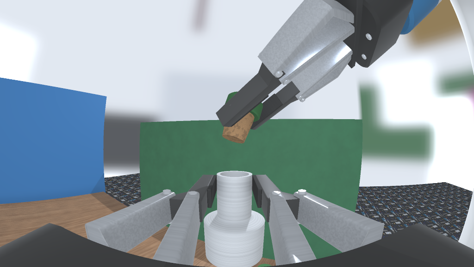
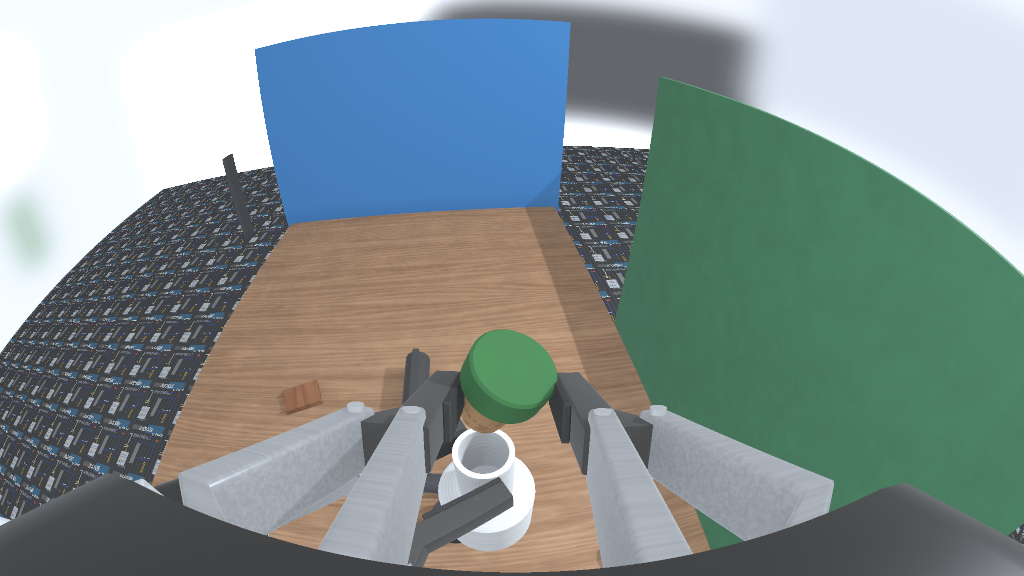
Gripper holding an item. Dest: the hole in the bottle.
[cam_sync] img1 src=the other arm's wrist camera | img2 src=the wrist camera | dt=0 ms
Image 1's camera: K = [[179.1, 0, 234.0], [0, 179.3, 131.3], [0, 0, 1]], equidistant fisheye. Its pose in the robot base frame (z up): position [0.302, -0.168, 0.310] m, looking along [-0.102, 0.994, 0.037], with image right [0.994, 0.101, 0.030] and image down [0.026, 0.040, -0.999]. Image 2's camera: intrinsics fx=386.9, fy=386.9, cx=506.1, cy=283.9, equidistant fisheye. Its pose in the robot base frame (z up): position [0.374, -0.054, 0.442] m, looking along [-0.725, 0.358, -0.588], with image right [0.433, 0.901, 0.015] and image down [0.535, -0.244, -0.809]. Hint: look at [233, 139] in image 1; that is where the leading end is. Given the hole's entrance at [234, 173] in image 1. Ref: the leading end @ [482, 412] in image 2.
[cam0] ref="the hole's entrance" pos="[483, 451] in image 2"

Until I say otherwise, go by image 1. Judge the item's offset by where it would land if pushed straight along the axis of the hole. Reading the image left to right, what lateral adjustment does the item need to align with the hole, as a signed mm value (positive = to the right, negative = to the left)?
+1.3 mm
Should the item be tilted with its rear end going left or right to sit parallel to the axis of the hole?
Left
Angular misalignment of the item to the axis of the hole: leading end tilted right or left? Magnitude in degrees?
17.2° left
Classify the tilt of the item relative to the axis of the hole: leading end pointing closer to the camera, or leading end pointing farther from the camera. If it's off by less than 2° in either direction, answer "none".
Closer
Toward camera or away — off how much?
1.7 mm away from the camera.
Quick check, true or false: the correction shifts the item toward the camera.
True
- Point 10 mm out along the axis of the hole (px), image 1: [234, 162]
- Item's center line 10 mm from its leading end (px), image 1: [236, 128]
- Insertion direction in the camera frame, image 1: [0.00, 1.00, -0.04]
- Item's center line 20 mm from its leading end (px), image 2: [499, 389]
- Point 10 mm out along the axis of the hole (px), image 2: [482, 440]
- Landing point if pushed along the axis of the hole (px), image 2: [485, 448]
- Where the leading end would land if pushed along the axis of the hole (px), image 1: [233, 173]
